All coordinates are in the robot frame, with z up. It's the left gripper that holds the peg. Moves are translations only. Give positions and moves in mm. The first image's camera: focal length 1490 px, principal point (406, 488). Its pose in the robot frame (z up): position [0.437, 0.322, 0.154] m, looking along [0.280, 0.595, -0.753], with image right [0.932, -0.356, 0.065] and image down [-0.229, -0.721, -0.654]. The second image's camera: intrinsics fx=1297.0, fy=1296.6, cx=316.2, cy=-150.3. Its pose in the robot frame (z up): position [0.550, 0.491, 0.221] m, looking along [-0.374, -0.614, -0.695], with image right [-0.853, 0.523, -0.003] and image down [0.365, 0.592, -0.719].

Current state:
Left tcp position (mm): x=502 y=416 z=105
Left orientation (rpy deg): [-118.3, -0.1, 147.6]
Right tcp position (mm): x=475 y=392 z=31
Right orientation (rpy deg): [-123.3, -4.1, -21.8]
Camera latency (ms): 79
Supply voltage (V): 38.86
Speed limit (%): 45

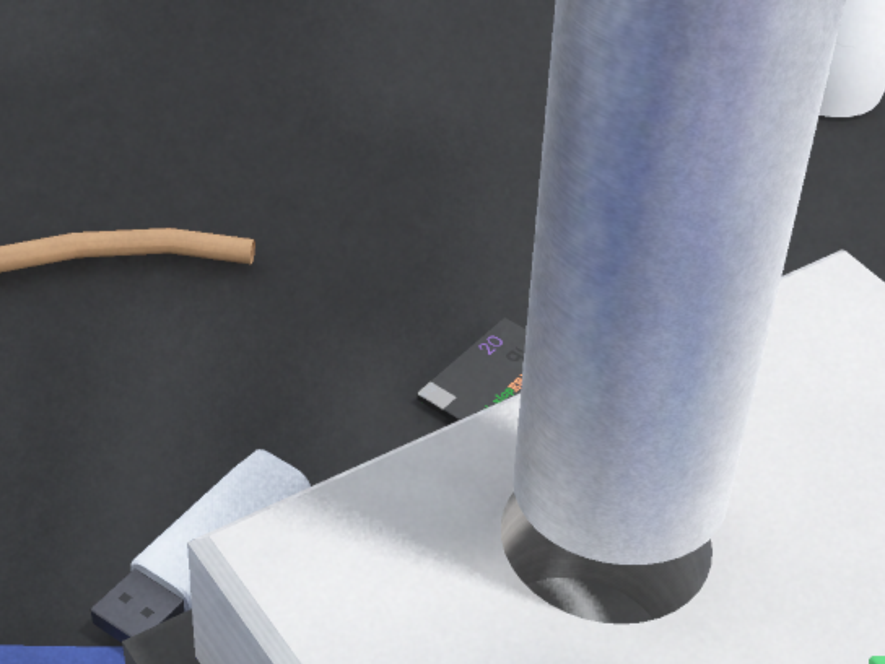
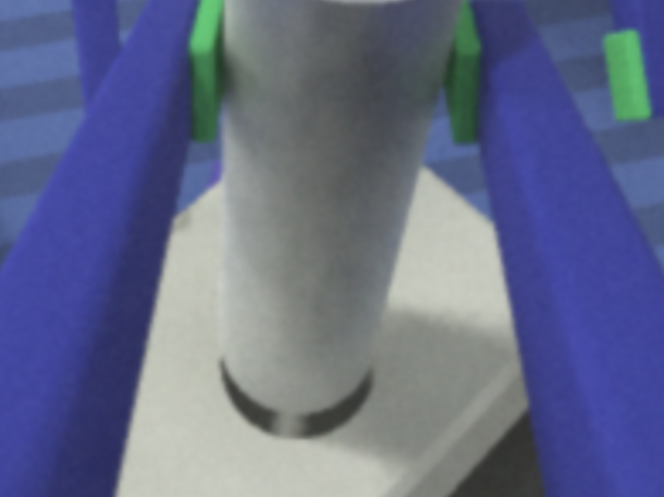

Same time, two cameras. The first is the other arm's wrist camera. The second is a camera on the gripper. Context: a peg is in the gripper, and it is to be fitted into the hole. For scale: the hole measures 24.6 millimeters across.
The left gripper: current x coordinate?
502 mm
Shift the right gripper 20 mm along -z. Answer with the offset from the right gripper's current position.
x=0 y=0 z=-20
